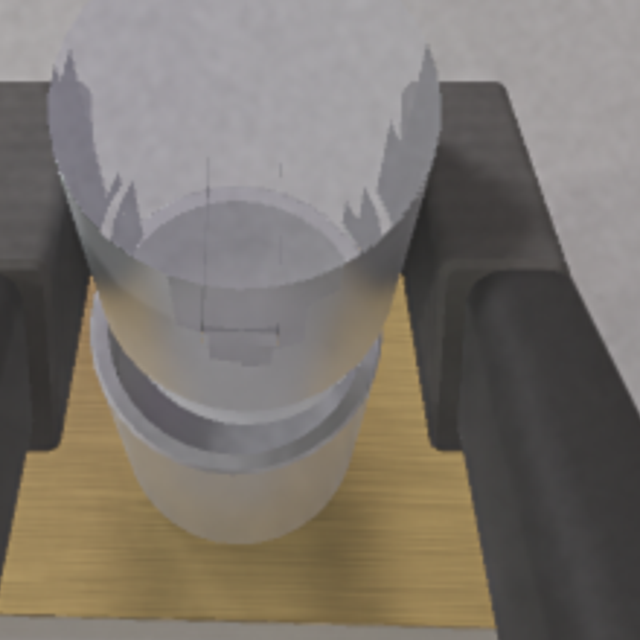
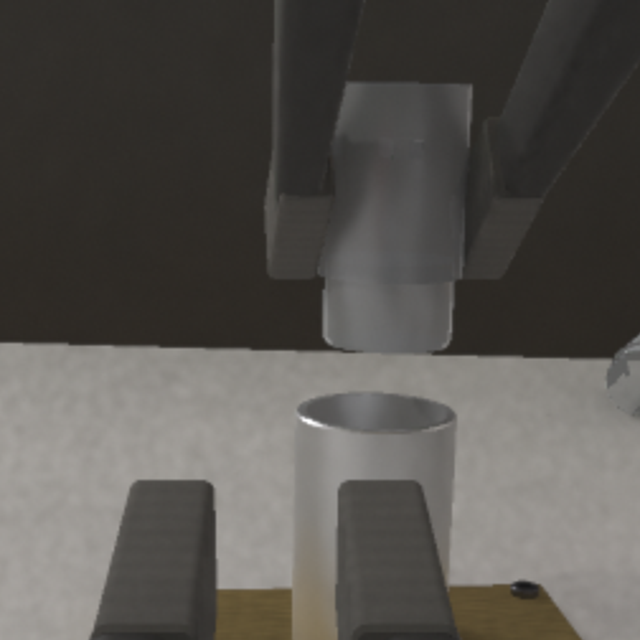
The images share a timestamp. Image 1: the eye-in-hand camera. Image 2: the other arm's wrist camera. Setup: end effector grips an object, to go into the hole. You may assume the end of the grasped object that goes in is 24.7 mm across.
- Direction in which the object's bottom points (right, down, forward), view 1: [0.00, 0.49, 0.87]
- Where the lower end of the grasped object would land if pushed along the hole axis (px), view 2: (384, 413)
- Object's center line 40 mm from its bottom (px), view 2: (394, 130)

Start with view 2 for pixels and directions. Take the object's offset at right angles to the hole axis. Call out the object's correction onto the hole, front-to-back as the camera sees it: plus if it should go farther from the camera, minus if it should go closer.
+1.8 mm

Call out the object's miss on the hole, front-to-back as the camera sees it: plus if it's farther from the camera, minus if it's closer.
-1.8 mm
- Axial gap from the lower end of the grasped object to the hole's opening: 14.4 mm
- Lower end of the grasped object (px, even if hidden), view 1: (247, 301)
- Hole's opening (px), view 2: (376, 410)
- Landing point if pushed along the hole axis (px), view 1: (247, 340)
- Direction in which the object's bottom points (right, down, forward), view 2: [-0.01, 0.97, 0.25]
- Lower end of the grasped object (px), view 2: (386, 341)
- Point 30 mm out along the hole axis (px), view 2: (381, 260)
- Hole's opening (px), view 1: (236, 322)
